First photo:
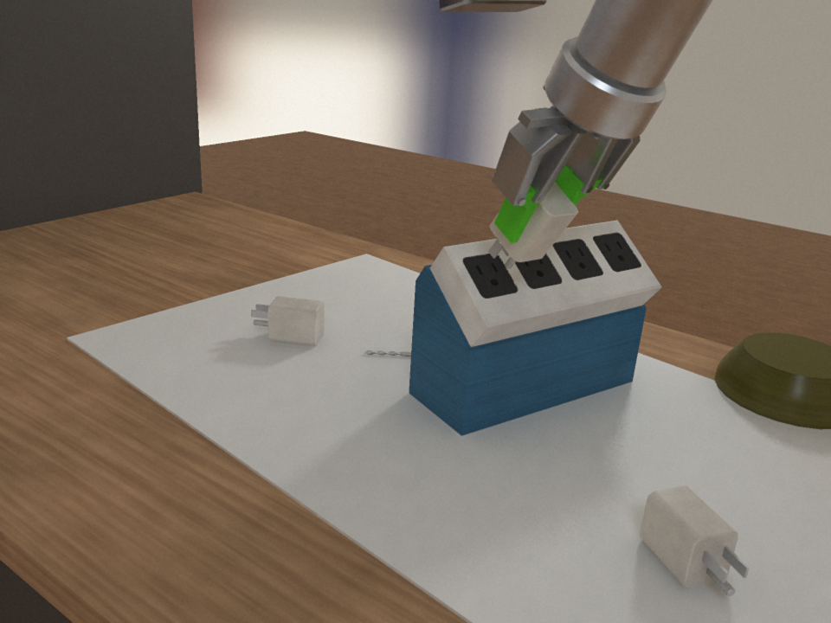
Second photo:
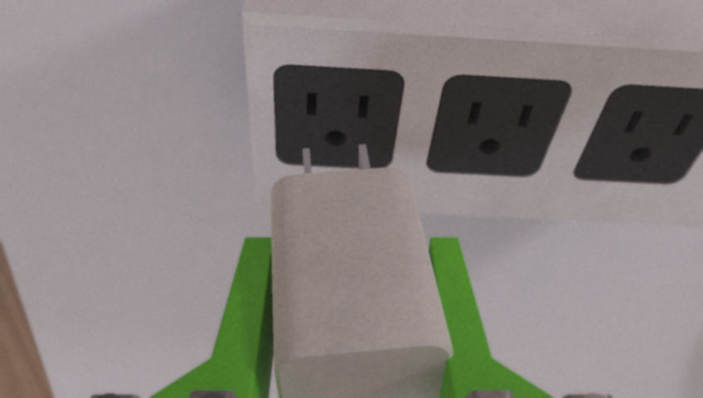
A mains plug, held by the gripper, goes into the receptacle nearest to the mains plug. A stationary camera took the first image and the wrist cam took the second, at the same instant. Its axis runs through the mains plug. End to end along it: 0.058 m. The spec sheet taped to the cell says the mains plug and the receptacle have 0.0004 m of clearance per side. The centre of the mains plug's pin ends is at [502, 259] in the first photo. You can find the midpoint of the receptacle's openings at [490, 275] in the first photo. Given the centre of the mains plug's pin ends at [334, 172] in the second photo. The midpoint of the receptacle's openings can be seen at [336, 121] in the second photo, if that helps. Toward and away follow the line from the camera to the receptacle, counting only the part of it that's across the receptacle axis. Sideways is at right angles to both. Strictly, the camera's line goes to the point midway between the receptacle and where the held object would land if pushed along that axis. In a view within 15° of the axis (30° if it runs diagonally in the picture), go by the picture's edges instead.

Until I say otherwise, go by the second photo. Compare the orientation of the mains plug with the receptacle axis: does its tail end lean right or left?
right
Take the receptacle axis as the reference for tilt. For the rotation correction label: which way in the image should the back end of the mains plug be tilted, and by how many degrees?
Left, 6.3°
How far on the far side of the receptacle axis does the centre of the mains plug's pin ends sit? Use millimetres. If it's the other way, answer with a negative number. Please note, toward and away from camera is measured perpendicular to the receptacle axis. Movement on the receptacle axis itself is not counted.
0.3
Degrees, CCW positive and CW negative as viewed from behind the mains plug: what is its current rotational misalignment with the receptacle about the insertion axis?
3.8°
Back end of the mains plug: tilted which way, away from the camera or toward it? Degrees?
Toward the camera, 4.6°
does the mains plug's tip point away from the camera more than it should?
yes
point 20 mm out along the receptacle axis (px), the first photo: [504, 257]
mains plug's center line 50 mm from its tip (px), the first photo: [543, 204]
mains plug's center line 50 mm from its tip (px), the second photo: [359, 360]
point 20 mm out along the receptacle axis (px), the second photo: [334, 179]
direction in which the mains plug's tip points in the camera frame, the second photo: [-0.10, -0.70, 0.71]
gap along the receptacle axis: 17.5 mm
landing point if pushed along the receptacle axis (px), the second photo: [336, 122]
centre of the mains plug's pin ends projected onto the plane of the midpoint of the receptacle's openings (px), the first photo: [490, 275]
